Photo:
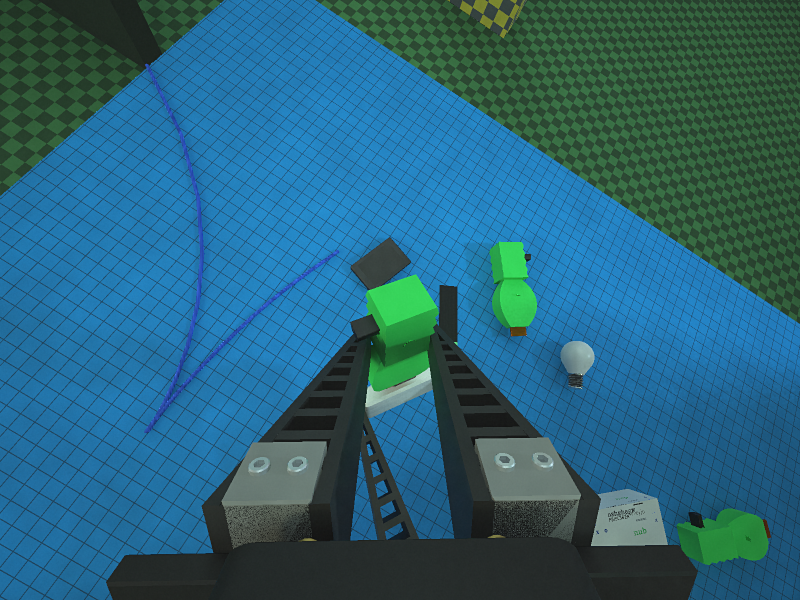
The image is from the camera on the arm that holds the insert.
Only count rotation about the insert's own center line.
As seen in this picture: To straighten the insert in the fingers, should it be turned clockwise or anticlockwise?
clockwise
